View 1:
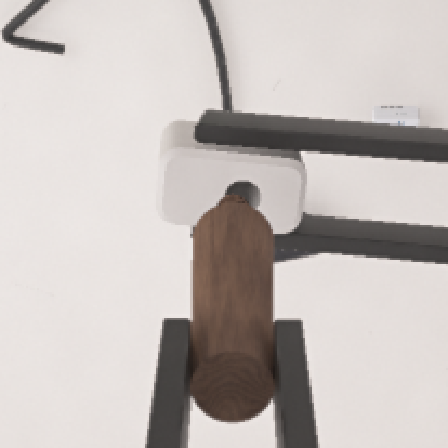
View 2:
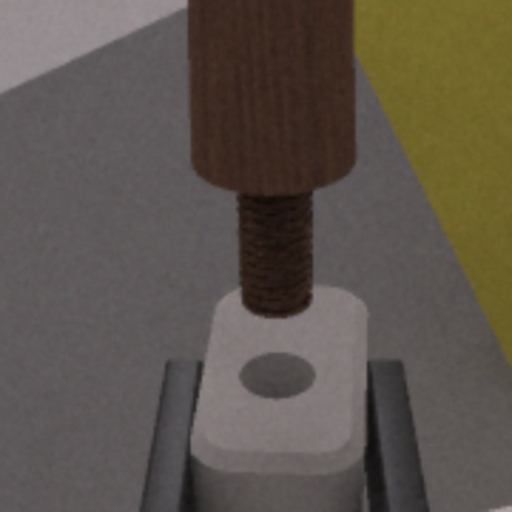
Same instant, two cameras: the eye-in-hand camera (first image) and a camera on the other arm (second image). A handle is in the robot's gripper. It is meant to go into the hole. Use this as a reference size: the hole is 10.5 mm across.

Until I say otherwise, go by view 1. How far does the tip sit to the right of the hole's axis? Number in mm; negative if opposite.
-3.0

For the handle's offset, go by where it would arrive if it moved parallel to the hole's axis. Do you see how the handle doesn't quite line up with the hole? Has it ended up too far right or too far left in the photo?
It's ended up too far left.

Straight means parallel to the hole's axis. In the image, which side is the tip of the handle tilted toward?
Right

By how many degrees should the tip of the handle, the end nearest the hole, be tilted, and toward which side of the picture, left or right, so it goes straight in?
2° to the left
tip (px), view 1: (233, 210)
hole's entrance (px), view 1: (242, 197)
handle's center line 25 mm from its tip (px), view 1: (233, 247)
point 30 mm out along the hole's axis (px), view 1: (248, 239)
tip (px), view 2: (276, 300)
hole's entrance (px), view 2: (277, 375)
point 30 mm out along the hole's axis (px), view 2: (273, 183)
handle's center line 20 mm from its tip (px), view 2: (273, 166)
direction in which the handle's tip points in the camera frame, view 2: [0.01, 0.83, 0.55]
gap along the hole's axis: 10.3 mm
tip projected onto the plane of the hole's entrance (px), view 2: (277, 361)
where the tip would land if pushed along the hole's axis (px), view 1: (231, 197)
